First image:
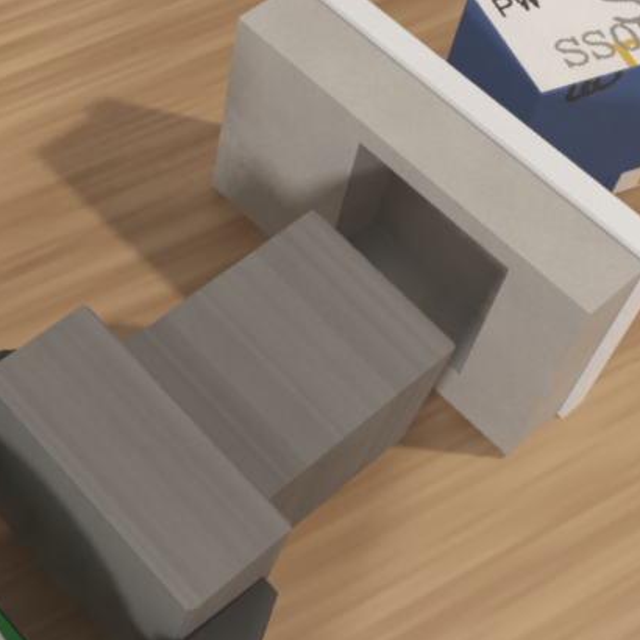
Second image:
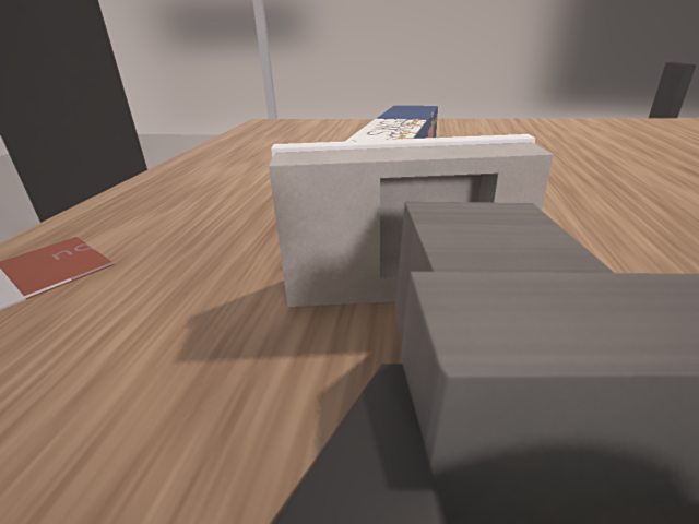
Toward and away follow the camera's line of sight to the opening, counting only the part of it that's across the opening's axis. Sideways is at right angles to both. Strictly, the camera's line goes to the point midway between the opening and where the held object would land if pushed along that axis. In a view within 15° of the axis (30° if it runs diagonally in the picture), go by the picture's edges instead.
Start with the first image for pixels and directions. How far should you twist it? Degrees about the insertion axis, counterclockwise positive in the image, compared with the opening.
+3.5
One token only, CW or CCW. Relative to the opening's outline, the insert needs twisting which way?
CCW
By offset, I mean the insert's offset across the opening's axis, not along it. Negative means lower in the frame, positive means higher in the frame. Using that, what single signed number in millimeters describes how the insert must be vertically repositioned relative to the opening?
+4 mm
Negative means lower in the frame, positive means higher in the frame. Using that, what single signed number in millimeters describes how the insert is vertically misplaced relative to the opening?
-4 mm
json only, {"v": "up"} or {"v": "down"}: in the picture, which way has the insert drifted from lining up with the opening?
{"v": "down"}
